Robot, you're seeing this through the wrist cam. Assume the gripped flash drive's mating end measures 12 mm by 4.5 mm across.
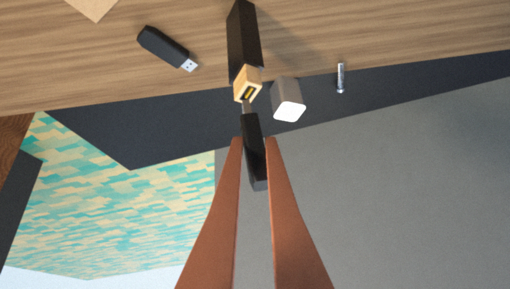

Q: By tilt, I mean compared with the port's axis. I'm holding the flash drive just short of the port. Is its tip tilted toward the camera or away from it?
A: Toward the camera.

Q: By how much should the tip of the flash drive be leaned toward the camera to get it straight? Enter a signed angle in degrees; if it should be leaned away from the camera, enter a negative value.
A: -4°

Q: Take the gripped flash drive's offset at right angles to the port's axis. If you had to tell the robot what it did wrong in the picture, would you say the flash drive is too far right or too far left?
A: I'd say it's too far left.

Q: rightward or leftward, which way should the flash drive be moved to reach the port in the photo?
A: rightward

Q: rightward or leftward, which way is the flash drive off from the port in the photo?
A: leftward

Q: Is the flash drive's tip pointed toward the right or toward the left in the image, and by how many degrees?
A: Toward the left, 5°

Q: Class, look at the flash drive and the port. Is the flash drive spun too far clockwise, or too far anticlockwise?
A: anticlockwise
